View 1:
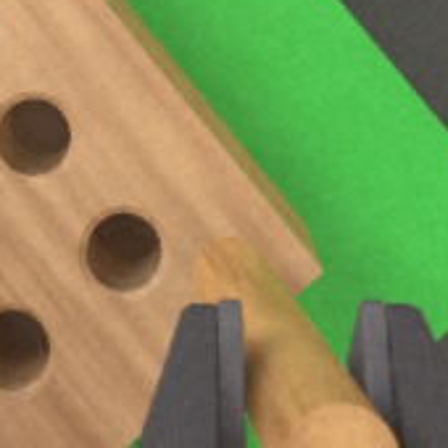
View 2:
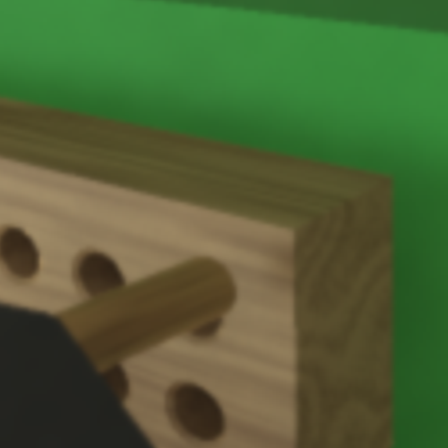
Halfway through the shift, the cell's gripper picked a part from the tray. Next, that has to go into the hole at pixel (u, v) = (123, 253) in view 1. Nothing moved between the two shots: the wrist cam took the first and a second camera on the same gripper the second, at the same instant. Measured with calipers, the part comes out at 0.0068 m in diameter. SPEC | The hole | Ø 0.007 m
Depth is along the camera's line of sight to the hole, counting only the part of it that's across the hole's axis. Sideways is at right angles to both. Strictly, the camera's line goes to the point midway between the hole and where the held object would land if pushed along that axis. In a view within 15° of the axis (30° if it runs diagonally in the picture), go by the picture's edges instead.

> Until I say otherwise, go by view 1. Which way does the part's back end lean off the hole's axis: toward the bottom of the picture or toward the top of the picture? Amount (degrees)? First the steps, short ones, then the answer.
Tip at (230, 277)
30 mm back along its center line: (280, 366)
If it were straight, that would be at (244, 387)
The difference has a component of 20.4 px toward the top of the picture
At about 15.65 px/mm, that's 20.4 / 15.65 = 1.3 mm
Its back end leans asin(1.3 / 30) = 2° that way, so its tip points toward the bottom of the picture
So: 2° up

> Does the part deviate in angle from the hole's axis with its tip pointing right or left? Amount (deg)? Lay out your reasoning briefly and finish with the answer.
Tip at (230, 277)
30 mm back along its center line: (280, 366)
If it were straight, that would be at (244, 387)
The difference has a component of 37.0 px right
At about 14.68 px/mm, that's 37.0 / 14.68 = 2.5 mm
Its back end leans asin(2.5 / 30) = 5° that way, so its tip points left
So: 5° left
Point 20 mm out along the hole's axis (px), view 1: (113, 312)
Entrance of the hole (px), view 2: (191, 310)
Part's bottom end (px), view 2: (208, 286)
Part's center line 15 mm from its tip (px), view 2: (127, 321)
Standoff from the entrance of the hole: 6.4 mm
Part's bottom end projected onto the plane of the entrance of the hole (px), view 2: (241, 268)
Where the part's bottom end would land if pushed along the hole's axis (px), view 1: (228, 260)
